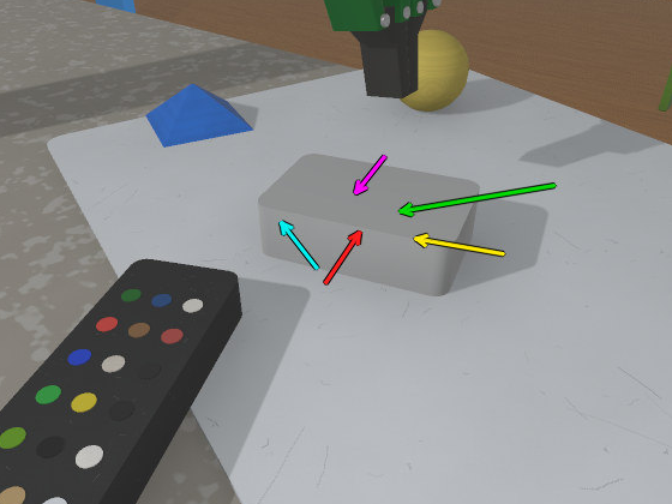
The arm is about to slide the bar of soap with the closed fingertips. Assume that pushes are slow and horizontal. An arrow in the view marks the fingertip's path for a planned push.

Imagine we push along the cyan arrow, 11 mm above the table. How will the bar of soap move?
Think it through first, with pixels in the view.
The push goes from [316, 267] to [281, 223].
In the view, it goes mostly up.
The center of mass is at [368, 218].
The push's line passes left of the center of mass.
Pushing up, left of the center of mass, turns it clockwise.
Answer: It slides, and turns clockwise by about 20° (seen from above).
